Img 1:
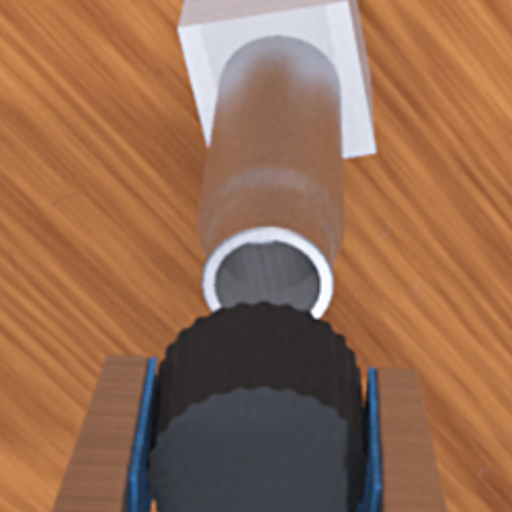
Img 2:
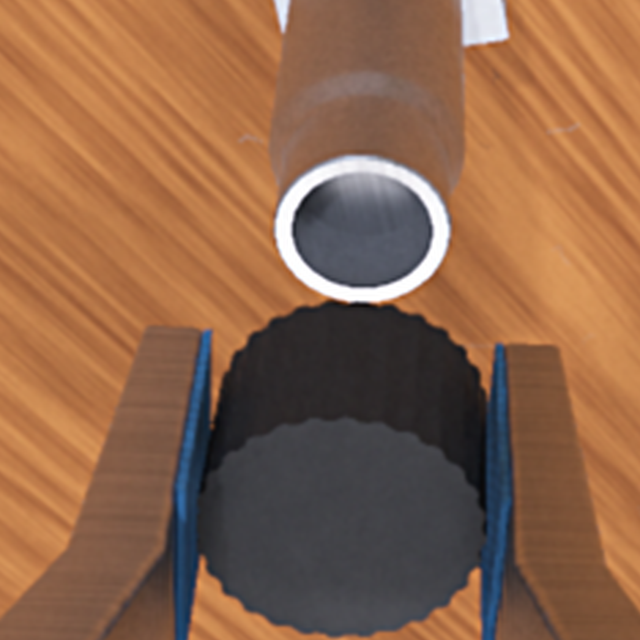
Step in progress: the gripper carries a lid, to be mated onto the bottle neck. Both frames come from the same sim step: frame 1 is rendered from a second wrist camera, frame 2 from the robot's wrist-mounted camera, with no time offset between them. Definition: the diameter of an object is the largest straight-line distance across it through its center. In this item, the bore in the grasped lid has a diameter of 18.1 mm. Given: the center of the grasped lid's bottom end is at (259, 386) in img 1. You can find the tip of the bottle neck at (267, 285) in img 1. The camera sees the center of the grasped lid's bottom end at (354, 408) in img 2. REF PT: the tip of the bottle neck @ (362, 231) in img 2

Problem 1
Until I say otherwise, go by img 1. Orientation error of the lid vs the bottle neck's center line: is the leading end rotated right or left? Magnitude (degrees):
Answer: 2° left

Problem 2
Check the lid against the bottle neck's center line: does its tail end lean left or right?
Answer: Right

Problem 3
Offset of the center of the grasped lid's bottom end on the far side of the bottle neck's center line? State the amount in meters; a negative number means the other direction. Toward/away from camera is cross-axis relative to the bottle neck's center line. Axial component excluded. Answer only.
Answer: -0.002

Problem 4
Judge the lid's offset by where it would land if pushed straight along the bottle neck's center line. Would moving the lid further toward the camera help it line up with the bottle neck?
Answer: No
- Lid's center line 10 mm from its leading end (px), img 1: (259, 441)
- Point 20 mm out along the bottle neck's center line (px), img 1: (262, 375)
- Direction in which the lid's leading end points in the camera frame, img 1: [-0.12, -0.51, 0.85]
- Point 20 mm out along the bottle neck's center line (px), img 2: (354, 358)
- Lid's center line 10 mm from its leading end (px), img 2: (346, 484)
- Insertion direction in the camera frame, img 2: [-0.08, -0.53, 0.84]
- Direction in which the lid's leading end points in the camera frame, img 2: [-0.05, -0.52, 0.85]
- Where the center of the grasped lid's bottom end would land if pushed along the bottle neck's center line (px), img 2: (363, 247)
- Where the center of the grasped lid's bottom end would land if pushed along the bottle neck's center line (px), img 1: (266, 273)
